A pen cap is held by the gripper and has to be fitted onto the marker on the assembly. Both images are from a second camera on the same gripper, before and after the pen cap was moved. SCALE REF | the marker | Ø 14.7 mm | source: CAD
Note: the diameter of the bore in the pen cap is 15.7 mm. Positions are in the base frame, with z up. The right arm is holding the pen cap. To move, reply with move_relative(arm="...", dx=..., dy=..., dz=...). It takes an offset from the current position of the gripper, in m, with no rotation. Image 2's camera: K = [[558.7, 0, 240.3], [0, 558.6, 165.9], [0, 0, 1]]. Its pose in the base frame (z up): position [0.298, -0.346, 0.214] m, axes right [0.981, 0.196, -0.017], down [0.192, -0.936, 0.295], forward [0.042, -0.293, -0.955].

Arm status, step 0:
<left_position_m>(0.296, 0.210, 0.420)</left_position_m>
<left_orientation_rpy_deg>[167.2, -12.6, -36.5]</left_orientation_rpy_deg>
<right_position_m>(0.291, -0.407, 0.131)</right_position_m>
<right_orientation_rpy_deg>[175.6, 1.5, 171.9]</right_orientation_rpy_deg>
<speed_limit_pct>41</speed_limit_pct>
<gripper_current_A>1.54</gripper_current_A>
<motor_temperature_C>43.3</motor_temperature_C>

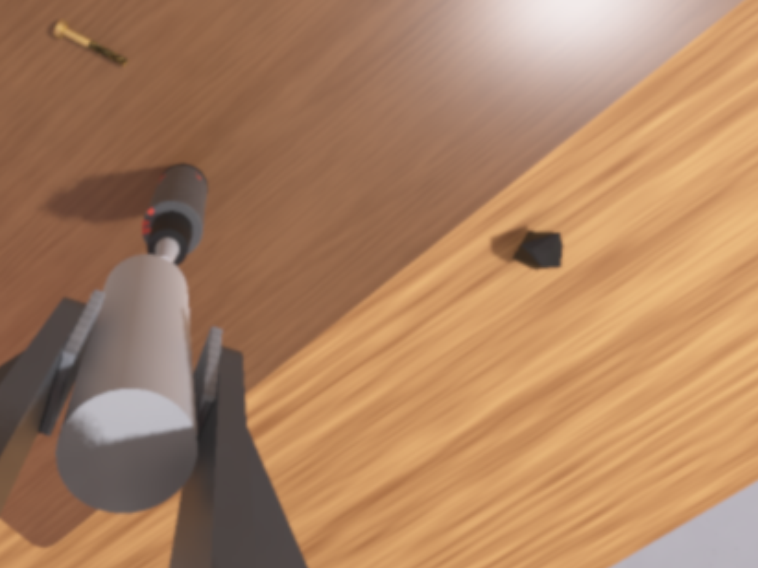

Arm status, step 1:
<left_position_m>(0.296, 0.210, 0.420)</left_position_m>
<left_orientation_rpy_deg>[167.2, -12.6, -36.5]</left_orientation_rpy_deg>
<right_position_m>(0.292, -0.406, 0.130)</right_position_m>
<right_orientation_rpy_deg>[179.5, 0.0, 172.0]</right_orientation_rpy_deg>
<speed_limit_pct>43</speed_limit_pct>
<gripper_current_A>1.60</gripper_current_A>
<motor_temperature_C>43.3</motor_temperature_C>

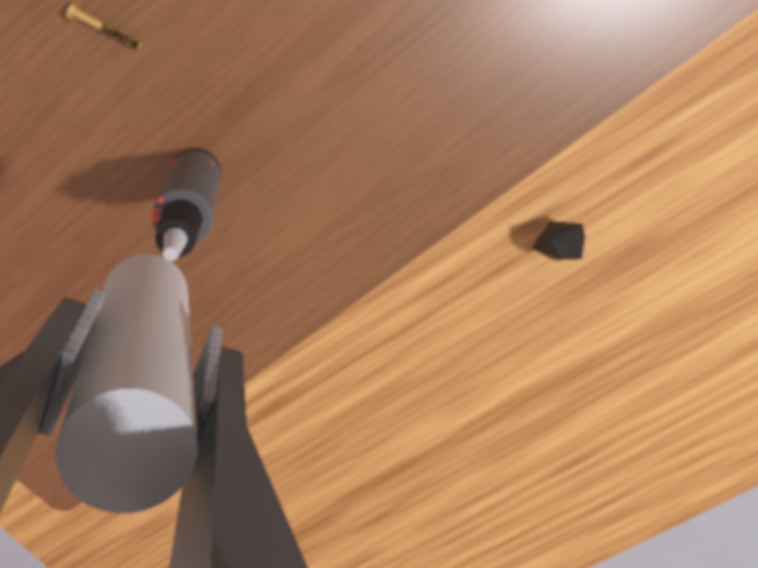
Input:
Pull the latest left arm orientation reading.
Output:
[167.2, -12.6, -36.5]
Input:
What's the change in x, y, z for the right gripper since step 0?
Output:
(0.001, 0.001, -0.001)
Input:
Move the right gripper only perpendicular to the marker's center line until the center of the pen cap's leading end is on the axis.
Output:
move_relative(arm="right", dx=0.001, dy=-0.012, dz=0.000)
